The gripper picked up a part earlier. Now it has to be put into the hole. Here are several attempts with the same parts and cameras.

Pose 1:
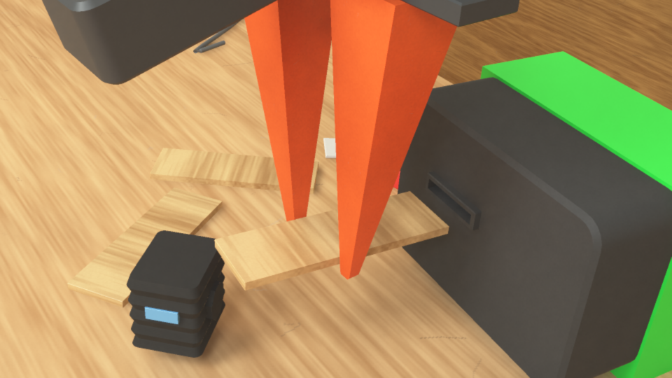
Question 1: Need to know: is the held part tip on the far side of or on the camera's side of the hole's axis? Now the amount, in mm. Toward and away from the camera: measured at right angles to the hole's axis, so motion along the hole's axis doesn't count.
5.4 mm to the far side
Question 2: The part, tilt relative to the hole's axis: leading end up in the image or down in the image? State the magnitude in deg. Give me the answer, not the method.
0.3° down
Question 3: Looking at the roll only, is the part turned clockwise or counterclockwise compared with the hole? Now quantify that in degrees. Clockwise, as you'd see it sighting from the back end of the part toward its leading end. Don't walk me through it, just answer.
0.0°

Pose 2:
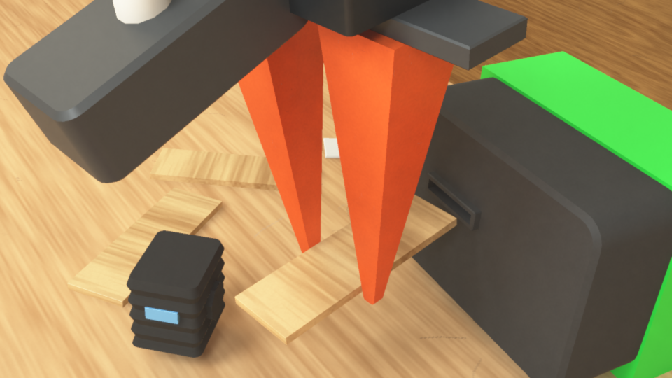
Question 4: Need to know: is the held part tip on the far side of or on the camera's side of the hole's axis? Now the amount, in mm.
0.0 mm
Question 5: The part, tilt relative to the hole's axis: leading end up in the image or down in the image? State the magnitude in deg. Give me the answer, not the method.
15.3° up
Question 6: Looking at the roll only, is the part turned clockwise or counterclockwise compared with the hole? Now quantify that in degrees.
0.0°

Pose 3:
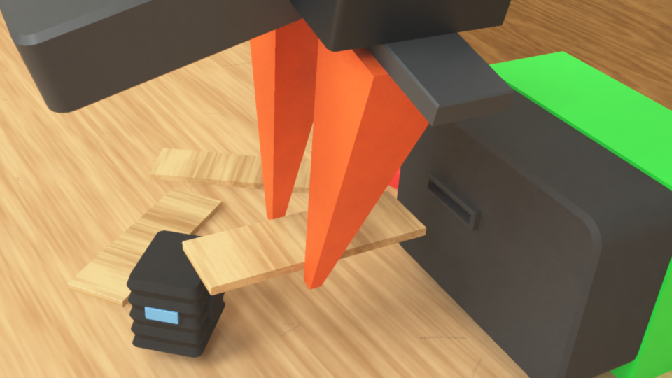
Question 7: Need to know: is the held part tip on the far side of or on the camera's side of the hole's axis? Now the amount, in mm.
0.1 mm to the far side
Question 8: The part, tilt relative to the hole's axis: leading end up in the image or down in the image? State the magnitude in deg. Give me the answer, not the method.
0.0°
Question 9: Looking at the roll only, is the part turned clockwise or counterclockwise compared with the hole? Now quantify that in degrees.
0.8° clockwise

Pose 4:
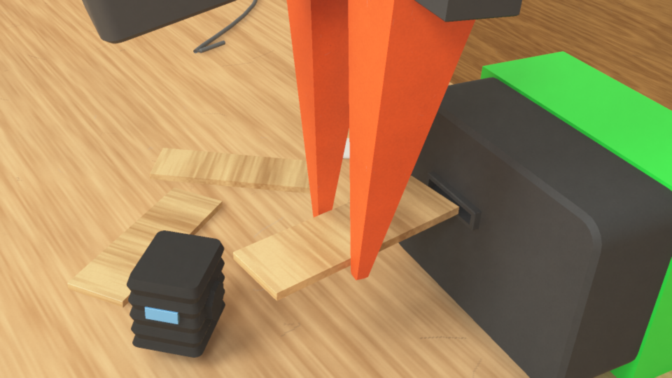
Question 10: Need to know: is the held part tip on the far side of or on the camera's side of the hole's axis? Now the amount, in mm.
4.0 mm to the far side
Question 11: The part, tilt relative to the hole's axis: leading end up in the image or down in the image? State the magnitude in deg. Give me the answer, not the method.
8.0° up
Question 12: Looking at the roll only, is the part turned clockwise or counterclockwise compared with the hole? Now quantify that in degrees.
0.0°

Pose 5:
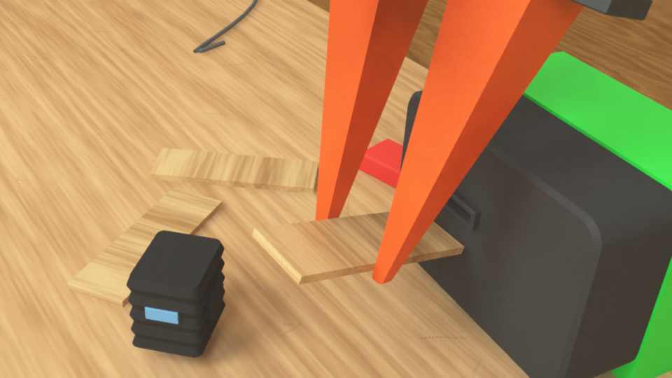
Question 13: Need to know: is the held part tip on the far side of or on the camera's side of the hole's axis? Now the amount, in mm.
7.9 mm to the far side
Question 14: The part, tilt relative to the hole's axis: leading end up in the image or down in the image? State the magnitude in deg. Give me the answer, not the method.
4.8° down
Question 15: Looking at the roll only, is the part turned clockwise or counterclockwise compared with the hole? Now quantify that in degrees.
4.7° clockwise
